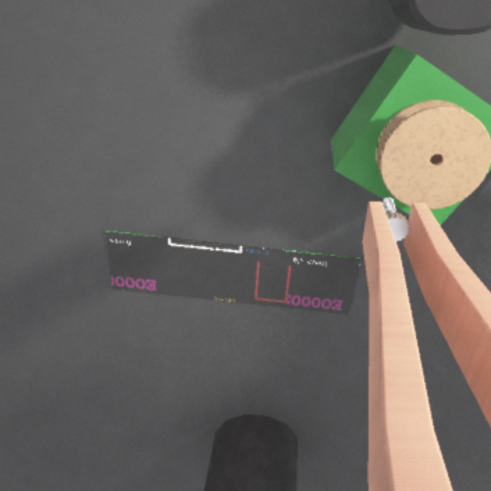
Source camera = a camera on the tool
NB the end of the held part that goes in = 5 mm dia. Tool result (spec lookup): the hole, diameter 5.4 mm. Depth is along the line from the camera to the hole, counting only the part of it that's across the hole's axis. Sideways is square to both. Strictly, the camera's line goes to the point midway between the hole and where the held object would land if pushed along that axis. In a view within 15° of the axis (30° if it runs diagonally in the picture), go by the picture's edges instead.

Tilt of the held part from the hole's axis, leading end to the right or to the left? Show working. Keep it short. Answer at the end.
Leading end at (387, 201)
20 mm back along its center line: (393, 228)
If it were straight, that would be at (396, 225)
The difference has a component of 4.5 px to the left
At about 2.57 px/mm, that's 4.5 / 2.57 = 1.8 mm
Its rear end leans asin(1.8 / 20) = 5° that way, so its leading end points to the right
Final answer: right

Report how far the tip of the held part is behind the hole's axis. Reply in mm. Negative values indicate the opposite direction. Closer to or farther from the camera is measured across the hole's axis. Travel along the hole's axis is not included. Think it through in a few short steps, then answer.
Leading end at (387, 201), hole at (436, 160)
Gap along the axis ≈ 8.1 mm
Pushed straight in, it lands at (384, 193)
Its miss has a component of 5.8 px away from the viewer
Scale that way ≈ 2.0 px/mm
Offset = 5.8 / 2.0 = 2.9 mm
Final answer: 2.9
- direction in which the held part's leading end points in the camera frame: [0.08, -0.51, 0.86]
